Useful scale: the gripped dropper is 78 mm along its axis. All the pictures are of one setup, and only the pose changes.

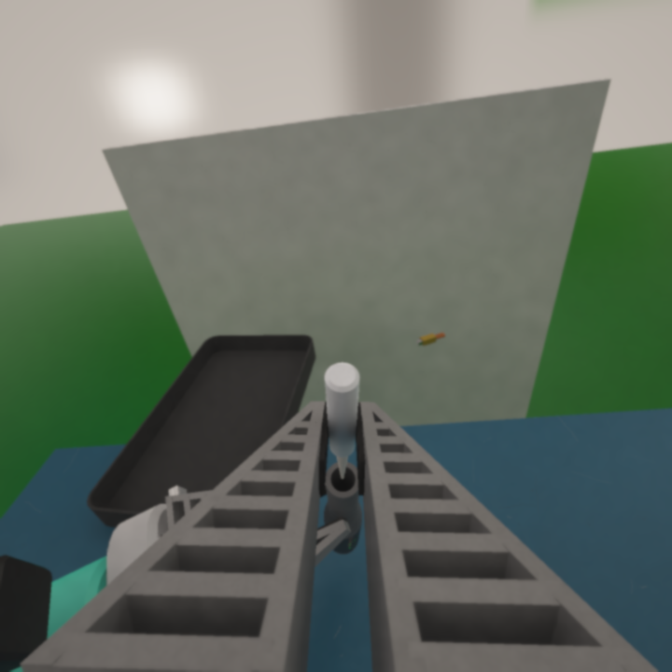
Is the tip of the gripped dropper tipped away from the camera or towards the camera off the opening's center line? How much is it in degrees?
0 degrees
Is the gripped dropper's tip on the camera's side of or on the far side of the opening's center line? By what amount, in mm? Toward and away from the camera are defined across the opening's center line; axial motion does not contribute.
Camera's side, 1.6 mm

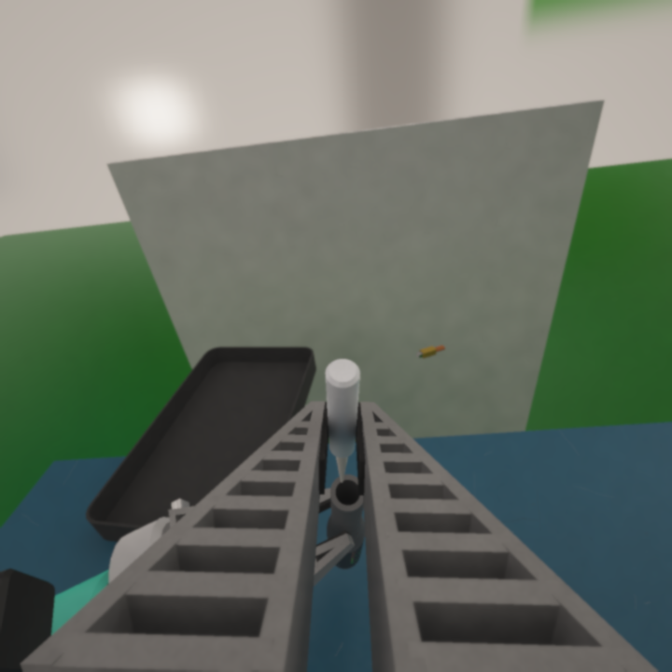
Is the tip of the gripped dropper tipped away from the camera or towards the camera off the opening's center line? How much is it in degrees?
0 degrees
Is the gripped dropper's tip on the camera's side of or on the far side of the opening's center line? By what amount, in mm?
Far side, 0.6 mm

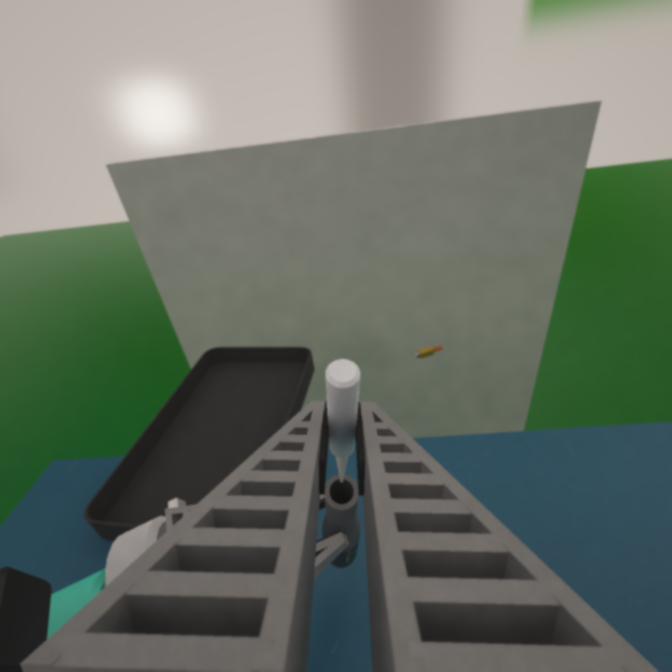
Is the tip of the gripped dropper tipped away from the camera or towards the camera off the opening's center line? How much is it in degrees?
0 degrees
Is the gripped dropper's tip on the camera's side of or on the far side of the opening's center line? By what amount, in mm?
0.0 mm
